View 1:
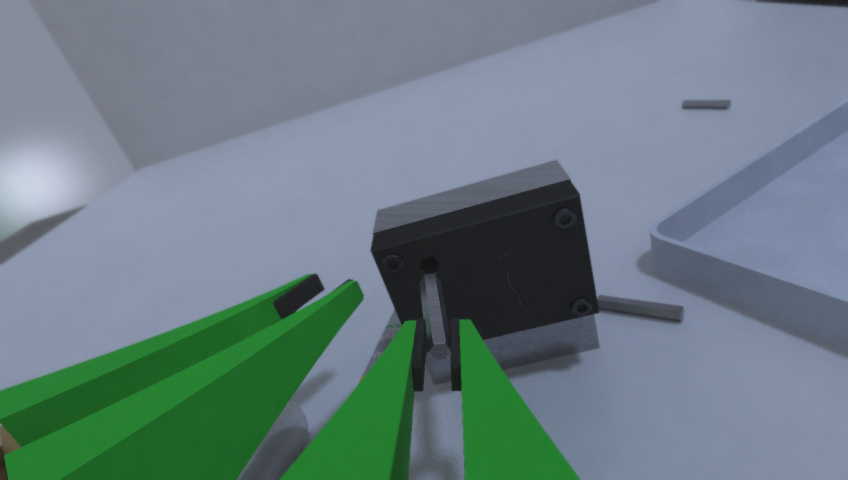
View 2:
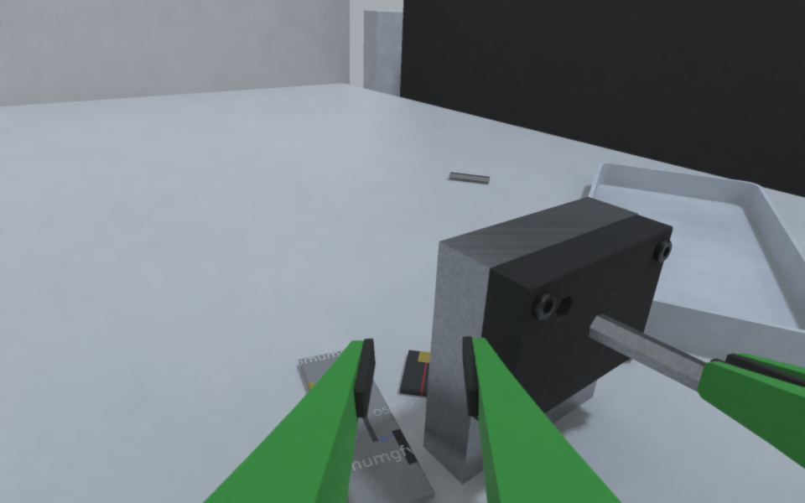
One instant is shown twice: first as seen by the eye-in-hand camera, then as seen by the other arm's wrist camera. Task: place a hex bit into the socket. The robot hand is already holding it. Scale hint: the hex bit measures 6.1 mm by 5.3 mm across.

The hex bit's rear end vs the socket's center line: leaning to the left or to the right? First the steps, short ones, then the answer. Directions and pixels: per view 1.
Tip at (430, 281)
30 mm back along its center line: (439, 350)
If it were straight, that would be at (431, 352)
The difference has a component of 8.8 px to the right
At about 4.27 px/mm, that's 8.8 / 4.27 = 2.1 mm
Its rear end leans asin(2.1 / 30) = 4° that way, so its tip points to the left
Answer: right
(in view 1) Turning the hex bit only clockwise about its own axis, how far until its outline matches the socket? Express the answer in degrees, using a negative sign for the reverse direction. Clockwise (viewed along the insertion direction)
-14
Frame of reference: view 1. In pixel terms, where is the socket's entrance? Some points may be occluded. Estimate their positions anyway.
(429, 266)
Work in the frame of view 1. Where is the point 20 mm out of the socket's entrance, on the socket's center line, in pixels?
(430, 305)
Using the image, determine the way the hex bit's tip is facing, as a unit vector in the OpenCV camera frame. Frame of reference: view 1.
[-0.07, -0.47, 0.88]
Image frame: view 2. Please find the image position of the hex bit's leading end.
(594, 324)
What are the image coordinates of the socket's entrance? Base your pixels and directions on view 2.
(564, 308)
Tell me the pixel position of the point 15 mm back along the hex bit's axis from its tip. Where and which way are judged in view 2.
(659, 356)
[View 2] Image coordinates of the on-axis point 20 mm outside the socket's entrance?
(643, 350)
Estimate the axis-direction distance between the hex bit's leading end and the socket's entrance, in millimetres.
8.1
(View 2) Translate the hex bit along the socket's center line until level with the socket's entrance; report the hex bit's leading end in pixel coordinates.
(564, 308)
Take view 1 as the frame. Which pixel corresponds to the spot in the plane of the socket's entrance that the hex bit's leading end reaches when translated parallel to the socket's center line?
(429, 266)
